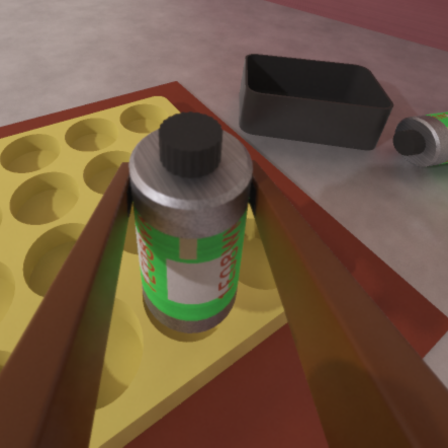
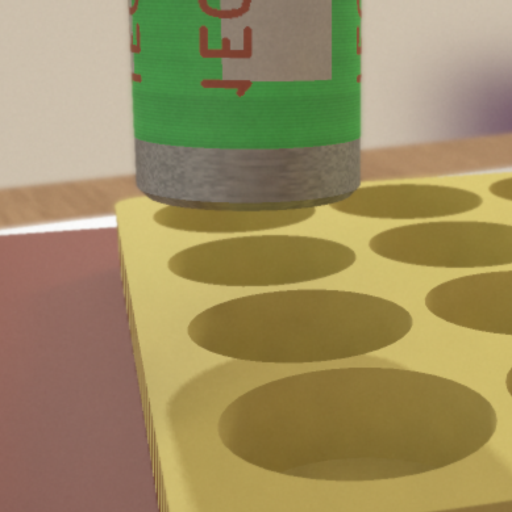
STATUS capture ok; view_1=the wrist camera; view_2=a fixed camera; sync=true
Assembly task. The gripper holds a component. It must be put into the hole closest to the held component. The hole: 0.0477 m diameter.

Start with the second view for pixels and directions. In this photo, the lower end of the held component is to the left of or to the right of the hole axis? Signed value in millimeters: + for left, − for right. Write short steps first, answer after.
Leading end at [249, 192], hole at [301, 322]
Gap along the axis ≈ 27.9 mm
Pushed straight in, it lands at [256, 319]
Its miss has a component of 44.4 px left
Scale that way ≈ 4.7 px/mm
Offset = 44.4 / 4.7 = 9.4 mm
Final answer: 9.4

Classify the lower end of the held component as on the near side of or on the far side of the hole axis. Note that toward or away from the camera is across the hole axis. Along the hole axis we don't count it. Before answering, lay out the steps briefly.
The second view: leading end at [249, 192], hole at [301, 322]
The first view: leading end at [189, 282], hole at [185, 292]
Let g be the gap along the axis, d the offset away from the second view's camera, and s the offset to the right in the second view
s ≈ -9.5 mm
In the second view it looks 27.5 mm out along the axis: 0.95 g + 0.32 d + 0.01 s = 27.5
In the first view it looks 1.4 mm across the axis (right is positive): -0.87 d - 0.49 s = 1.4
Solving: g = 27.8 mm, d = 3.7 mm
Final answer: far side

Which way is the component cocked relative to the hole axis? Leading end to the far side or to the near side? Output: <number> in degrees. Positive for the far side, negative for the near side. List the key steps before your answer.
If it were straight, the component would be seen about 78° from end-on
It's seen about 80° from end-on
Its back end leans 80 - 78 = 2° to the far side, so its leading end points to the near side
Final answer: -2
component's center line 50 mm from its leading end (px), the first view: [189, 212]
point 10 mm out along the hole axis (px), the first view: [186, 282]
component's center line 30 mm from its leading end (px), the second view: [247, 45]
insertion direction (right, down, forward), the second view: [0.01, 0.95, 0.31]
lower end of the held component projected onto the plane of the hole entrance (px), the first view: [185, 312]
